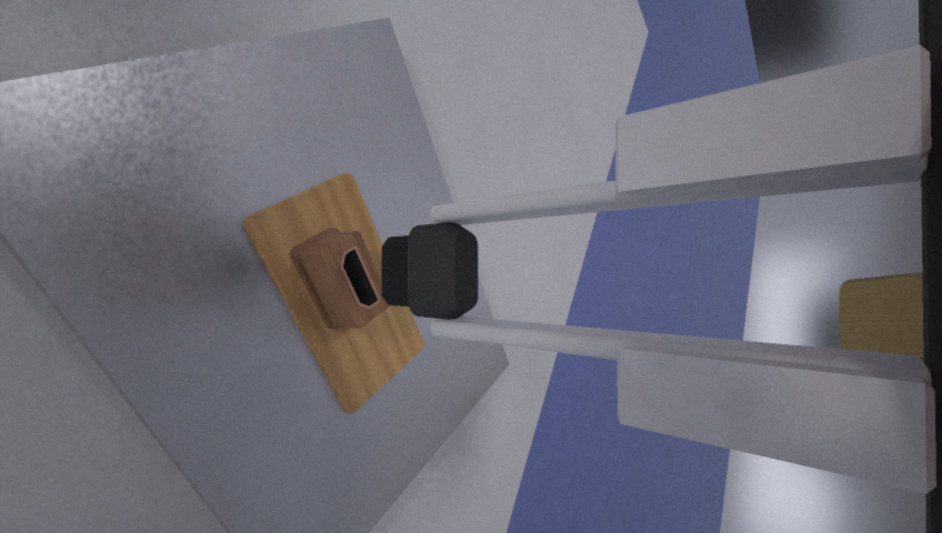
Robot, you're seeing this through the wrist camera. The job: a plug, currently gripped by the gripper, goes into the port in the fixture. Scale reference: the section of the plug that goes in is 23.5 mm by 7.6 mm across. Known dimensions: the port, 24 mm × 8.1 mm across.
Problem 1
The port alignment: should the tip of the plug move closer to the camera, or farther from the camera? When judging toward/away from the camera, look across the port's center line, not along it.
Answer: farther

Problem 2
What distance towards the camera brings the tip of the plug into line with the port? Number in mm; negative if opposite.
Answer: -8

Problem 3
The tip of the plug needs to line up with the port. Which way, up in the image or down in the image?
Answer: down

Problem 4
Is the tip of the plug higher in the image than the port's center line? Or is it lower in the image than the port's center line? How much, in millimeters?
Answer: 4 mm higher

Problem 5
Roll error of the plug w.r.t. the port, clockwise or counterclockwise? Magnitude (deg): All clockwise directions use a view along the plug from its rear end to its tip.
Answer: 28.9° clockwise

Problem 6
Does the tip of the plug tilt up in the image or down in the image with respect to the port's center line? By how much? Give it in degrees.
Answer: 1.2° down
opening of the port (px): (359, 280)
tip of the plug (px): (389, 271)
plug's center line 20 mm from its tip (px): (429, 270)
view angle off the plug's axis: 38.3°
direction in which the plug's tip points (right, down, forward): [-0.75, 0.01, 0.66]
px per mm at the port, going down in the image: 2.5
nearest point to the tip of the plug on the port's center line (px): (406, 282)
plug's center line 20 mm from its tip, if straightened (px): (430, 272)
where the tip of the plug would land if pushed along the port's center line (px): (343, 269)
